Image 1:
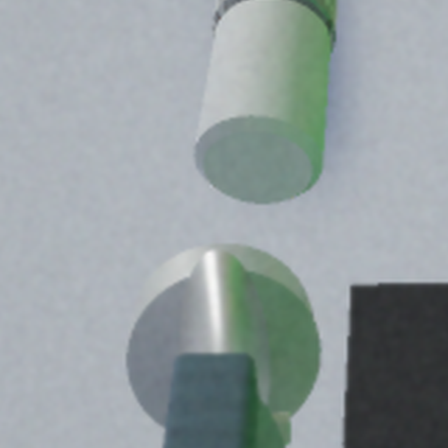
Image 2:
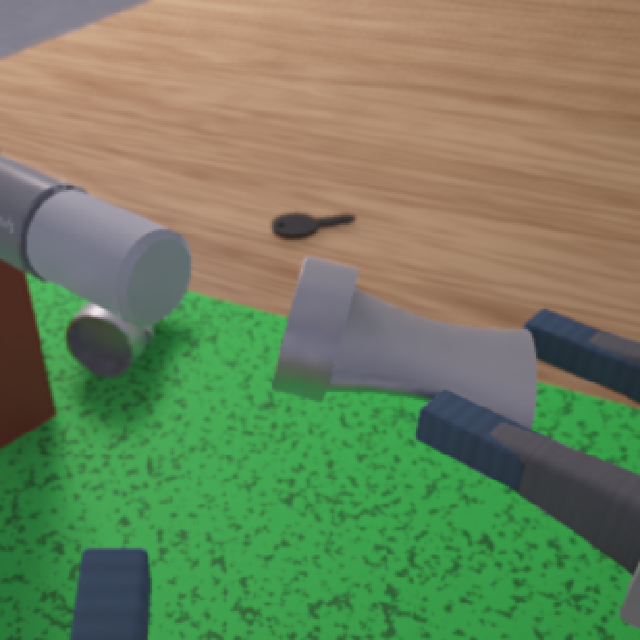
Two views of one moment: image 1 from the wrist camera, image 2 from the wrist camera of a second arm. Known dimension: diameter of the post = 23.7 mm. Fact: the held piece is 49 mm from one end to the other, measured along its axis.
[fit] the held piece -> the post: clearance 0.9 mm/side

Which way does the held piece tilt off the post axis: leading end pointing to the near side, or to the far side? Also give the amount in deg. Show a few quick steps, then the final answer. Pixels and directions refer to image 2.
If it were straight, the held piece would be seen about 57° from end-on
It's seen about 89° from end-on
Its rear end leans 89 - 57 = 32° to the far side, so its leading end points to the near side
Answer: near side, 32°

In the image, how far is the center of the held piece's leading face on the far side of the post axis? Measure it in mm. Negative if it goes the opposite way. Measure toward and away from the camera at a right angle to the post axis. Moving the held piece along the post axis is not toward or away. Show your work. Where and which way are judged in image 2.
Image 2: leading end at (288,323), post at (160,281)
Image 1: leading end at (222,327), post at (257,169)
Let g be the gap along the axis, d the offset away from image 2's camera, and s the offset downward in image 2
s ≈ -3.4 mm
In image 2 it looks 27.3 mm out along the axis: 0.75 g + 0.67 d + 0.01 s = 27.3
In image 1 it looks 25.2 mm out along the axis: 0.75 g - 0.57 d + 0.33 s = 25.2
Solving: g = 35.7 mm, d = 0.8 mm
Answer: 0.8

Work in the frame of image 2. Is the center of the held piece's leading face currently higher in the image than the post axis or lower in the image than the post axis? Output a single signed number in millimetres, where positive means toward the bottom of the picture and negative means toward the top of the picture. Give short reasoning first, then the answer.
Leading end at (288,323), post at (160,281)
Gap along the axis ≈ 35.8 mm
Pushed straight on, it lands at (168,268)
Its miss has a component of 14.7 px toward the top of the picture
Scale that way ≈ 4.37 px/mm
Offset = 14.7 / 4.37 = 3.4 mm
Answer: -3.4
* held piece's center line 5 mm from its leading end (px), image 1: (223,341)
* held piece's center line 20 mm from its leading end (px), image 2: (383,347)
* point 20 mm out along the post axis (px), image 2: (223,310)
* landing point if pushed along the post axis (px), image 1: (245,158)
